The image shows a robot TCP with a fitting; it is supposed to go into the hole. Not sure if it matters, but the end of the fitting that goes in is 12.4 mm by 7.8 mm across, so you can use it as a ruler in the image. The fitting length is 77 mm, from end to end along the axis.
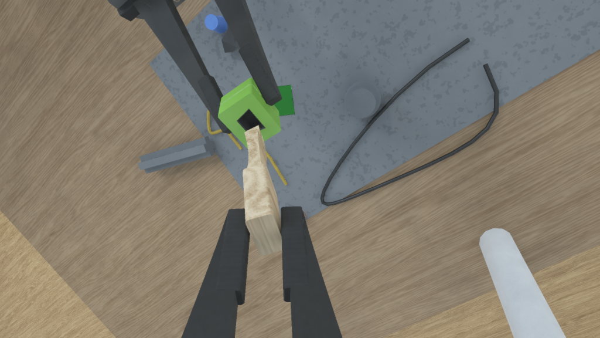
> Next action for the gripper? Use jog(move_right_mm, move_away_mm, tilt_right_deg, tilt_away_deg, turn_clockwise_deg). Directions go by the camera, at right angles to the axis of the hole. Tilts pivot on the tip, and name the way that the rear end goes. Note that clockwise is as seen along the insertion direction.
jog(-2.8, -4.7, -3, 3, -21)
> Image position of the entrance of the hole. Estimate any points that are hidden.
x=250, y=123
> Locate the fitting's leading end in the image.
x=255, y=135
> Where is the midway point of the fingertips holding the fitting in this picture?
x=265, y=214
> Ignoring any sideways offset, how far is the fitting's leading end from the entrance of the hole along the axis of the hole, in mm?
5.9 mm
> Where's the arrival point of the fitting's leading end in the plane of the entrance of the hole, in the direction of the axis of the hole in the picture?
x=255, y=130
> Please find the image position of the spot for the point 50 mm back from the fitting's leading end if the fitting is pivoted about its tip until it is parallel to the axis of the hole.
x=254, y=194
